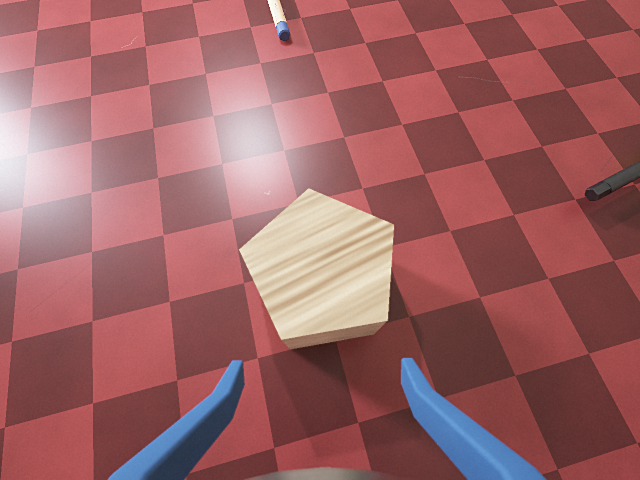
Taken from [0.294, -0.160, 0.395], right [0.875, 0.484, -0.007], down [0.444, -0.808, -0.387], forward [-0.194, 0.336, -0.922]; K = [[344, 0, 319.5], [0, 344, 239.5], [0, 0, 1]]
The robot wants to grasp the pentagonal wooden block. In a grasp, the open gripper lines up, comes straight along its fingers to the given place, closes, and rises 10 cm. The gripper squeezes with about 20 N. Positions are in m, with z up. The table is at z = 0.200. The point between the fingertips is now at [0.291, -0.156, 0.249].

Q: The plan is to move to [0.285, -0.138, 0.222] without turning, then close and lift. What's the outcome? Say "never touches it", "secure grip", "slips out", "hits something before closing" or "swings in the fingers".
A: secure grip

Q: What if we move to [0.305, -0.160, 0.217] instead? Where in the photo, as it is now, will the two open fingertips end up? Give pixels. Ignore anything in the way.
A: [278, 397] and [410, 395]

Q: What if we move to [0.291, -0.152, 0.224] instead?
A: [260, 366] and [393, 364]
